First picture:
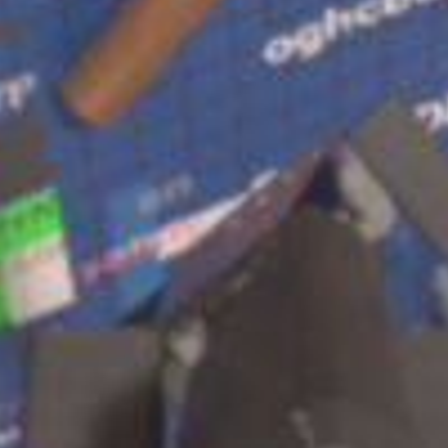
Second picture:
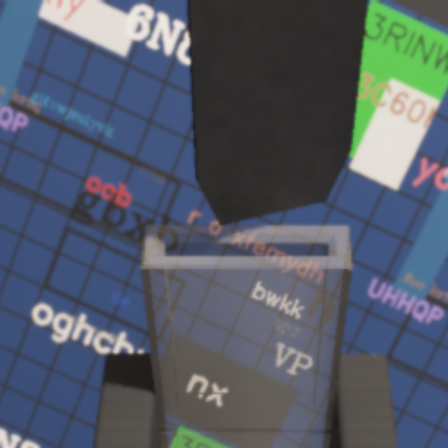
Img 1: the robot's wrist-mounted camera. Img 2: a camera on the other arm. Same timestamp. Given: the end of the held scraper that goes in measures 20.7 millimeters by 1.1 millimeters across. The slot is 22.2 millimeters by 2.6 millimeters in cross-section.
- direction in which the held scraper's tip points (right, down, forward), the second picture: [0.01, 0.59, 0.81]
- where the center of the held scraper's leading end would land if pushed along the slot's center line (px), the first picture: [279, 228]
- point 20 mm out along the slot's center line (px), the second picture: [247, 118]

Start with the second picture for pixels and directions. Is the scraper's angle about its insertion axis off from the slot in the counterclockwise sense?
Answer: Yes.

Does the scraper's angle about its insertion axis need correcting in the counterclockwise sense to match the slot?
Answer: No.

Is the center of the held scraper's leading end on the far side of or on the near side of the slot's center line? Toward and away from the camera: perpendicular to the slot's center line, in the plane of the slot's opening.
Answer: far side

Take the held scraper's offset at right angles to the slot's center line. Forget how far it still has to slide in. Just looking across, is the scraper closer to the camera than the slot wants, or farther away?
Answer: farther away
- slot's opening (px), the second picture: [246, 244]

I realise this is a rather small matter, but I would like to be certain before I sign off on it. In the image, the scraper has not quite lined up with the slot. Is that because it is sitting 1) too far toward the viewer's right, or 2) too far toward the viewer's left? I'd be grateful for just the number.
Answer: 1

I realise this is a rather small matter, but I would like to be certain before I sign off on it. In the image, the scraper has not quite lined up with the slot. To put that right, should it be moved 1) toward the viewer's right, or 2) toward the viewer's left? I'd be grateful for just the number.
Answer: 2

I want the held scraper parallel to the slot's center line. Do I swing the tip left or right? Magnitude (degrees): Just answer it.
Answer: 0°

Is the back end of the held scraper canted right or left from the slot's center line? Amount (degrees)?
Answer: 0°
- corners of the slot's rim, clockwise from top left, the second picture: [164, 237], [328, 238], [329, 251], [163, 251]
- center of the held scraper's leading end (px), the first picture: [279, 231]

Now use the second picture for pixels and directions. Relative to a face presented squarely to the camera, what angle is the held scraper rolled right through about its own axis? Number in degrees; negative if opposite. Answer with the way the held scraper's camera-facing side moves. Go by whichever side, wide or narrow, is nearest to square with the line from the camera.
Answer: 21
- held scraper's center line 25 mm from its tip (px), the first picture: [279, 262]

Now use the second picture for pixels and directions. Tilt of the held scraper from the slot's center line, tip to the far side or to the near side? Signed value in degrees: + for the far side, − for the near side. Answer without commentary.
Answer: 0
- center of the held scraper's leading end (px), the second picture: [272, 212]
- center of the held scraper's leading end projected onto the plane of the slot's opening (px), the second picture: [272, 226]
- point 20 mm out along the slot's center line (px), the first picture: [274, 301]
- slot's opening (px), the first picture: [274, 274]
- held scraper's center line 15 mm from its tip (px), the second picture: [276, 117]
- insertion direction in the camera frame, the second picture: [0.01, 0.59, 0.81]
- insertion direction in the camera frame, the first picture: [0.04, -0.26, 0.96]

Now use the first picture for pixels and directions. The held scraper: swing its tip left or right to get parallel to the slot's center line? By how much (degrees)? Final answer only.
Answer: 0°
